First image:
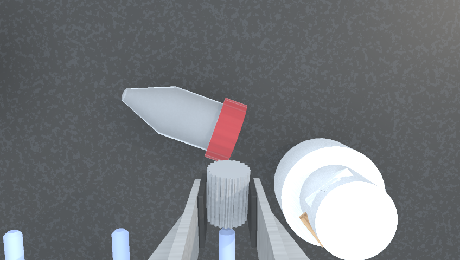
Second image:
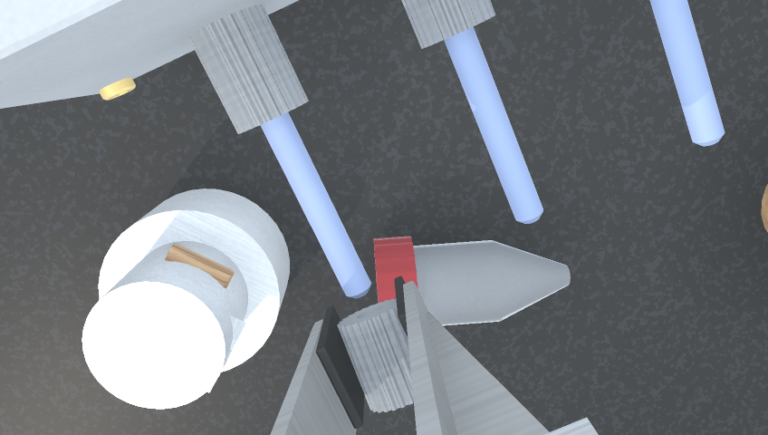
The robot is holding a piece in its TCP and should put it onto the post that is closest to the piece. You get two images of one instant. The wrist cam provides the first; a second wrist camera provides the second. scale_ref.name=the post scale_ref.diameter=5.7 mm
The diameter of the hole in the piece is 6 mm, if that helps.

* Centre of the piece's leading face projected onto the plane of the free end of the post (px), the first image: (226, 228)
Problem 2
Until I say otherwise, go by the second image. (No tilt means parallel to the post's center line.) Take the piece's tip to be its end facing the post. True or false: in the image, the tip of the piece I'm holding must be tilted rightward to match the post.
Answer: False
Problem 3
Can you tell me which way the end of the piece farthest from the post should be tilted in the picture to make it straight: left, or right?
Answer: Right
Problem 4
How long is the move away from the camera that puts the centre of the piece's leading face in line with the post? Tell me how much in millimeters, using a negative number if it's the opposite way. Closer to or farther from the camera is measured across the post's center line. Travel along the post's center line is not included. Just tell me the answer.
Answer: 0.0
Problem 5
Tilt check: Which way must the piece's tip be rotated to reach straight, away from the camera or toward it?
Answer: The tip must be rotated 12° toward the camera.
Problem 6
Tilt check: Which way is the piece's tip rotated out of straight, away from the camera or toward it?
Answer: The tip is rotated 12° away from the camera.
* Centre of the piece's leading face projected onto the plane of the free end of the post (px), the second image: (361, 293)
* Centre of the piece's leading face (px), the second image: (370, 312)
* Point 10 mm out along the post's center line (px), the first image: (226, 200)
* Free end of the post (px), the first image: (226, 228)
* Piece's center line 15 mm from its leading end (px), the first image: (228, 177)
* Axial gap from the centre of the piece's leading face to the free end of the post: 4.4 mm
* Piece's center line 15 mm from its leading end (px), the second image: (396, 379)
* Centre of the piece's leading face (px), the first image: (226, 216)
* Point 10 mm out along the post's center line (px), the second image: (381, 334)
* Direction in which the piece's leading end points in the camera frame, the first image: [-0.04, 0.94, 0.34]
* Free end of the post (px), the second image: (361, 294)
